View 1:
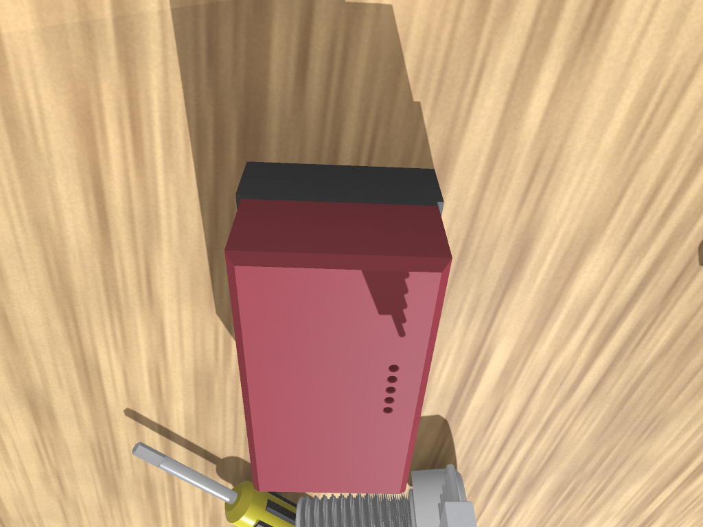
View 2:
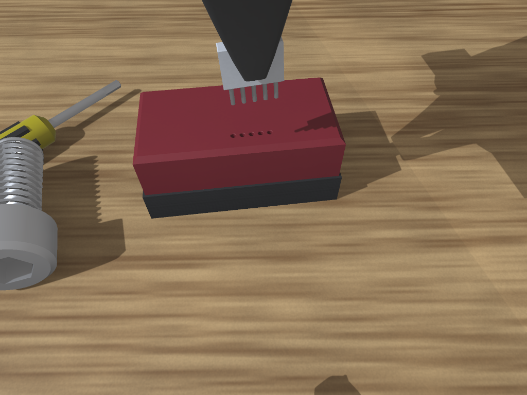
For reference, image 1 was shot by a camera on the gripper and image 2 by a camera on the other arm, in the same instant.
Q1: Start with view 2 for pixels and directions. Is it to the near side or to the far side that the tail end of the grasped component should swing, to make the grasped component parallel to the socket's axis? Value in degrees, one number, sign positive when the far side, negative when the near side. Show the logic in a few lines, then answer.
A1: Leading end at (254, 100)
10 mm back along its center line: (252, 73)
If it were straight, that would be at (253, 73)
The difference has a component of 0.0 px to the far side
At about 2.02 px/mm, that's 0.0 / 2.02 = 0.0 mm
Its tail end leans asin(0.0 / 10) = 0° that way
=> 0
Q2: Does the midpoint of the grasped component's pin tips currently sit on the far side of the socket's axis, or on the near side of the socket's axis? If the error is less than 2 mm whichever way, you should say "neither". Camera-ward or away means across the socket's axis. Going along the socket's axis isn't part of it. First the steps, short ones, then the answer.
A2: View 2: leading end at (254, 100), socket at (251, 133)
View 1: leading end at (445, 486), socket at (390, 390)
Let g be the gap along the axis, d the offset away from view 2's camera, and s the offset to the right in view 2
s ≈ 1.6 mm
In view 2 it looks 10.5 mm out along the axis: 0.72 g + 0.69 d = 10.5
In view 1 it looks 8.6 mm across the axis (right is positive): -0.98 d + 0.22 s = 8.6
Solving: g = 22.6 mm, d = -8.4 mm
=> Near side
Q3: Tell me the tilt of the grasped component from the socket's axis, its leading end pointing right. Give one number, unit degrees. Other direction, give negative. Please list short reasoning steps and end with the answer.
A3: Leading end at (254, 100)
10 mm back along its center line: (252, 73)
If it were straight, that would be at (253, 73)
The difference has a component of 1.6 px left
At about 3.33 px/mm, that's 1.6 / 3.33 = 0.5 mm
Its tail end leans asin(0.5 / 10) = 3° that way, so its leading end points right
=> 3
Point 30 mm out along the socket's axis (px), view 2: (248, 64)
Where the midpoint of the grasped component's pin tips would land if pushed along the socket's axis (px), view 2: (256, 149)
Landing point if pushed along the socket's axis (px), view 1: (430, 388)
